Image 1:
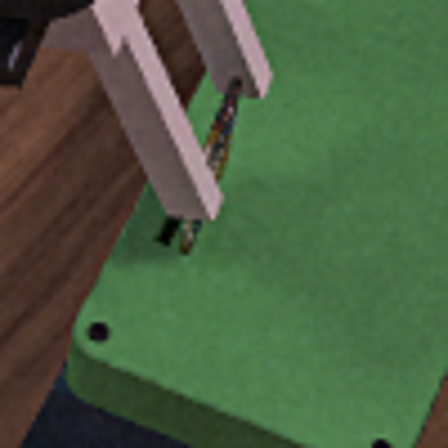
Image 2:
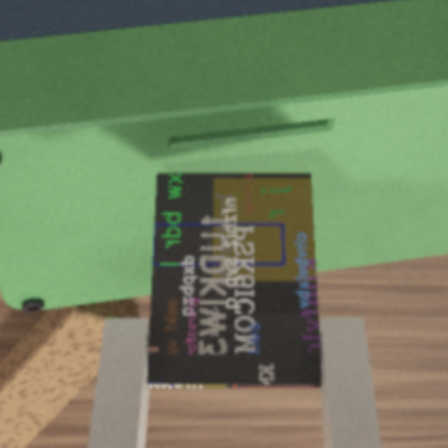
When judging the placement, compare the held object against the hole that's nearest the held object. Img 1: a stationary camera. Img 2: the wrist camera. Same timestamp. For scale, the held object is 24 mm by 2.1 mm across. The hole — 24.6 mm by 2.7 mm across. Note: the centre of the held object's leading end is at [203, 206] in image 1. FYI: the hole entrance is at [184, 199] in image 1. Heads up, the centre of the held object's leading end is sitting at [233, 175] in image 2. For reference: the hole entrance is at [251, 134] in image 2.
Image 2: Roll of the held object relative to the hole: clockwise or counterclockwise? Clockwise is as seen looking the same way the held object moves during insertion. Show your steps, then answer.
Across its leading end, its midline runs from [156, 175] to [311, 175]
Matched to the hole, that would run from [156, 173] to [310, 176]
So it's rolled about 3° counterclockwise
Answer: counterclockwise
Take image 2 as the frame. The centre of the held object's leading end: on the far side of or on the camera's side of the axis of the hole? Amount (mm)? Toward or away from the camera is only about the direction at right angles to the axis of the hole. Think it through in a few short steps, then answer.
Image 2: leading end at [233, 175], hole at [251, 134]
Image 1: leading end at [203, 206], hole at [184, 199]
Let g be the gap along the axis, d the offset away from image 2's camera, and s the offset to the right in image 2
s ≈ -3.8 mm
In image 2 it looks 5.7 mm out along the axis: 0.88 g + 0.47 d + 0.01 s = 5.7
In image 1 it looks 4.0 mm across the axis (right is positive): 1.0 d + 0.06 s = 4.0
Solving: g = 4.3 mm, d = 4.2 mm
Answer: far side, 4.2 mm
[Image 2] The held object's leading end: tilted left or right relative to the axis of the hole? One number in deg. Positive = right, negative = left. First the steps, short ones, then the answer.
Leading end at [233, 175]
30 mm back along its center line: [234, 371]
If it were straight, that would be at [267, 369]
The difference has a component of 33.3 px left
At about 7.21 px/mm, that's 33.3 / 7.21 = 4.6 mm
Its tail end leans asin(4.6 / 30) = 9° that way, so its leading end points right
Answer: 9
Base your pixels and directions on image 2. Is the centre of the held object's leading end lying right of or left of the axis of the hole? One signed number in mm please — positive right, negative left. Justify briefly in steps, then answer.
Leading end at [233, 175], hole at [251, 134]
Gap along the axis ≈ 4.3 mm
Pushed straight in, it lands at [229, 150]
Its miss has a component of 24.6 px left
Scale that way ≈ 6.4 px/mm
Offset = 24.6 / 6.4 = 3.8 mm
Answer: -3.8
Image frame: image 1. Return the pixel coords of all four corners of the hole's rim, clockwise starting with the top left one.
[200, 156], [212, 161], [169, 244], [157, 239]
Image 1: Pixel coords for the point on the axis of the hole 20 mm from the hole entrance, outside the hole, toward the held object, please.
[198, 138]
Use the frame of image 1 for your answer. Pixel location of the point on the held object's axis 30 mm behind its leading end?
[216, 131]
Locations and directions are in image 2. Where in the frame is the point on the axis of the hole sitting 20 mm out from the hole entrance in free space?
[274, 256]
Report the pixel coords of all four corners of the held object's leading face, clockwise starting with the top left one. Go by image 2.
[156, 172], [311, 172], [310, 178], [157, 178]
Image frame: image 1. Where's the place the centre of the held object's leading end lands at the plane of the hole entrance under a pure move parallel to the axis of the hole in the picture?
[200, 219]
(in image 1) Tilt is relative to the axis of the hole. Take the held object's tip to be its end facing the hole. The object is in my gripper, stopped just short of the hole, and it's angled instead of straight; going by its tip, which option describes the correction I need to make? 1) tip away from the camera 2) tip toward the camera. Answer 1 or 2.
2
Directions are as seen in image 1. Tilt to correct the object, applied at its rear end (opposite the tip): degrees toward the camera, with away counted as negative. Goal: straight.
-9°
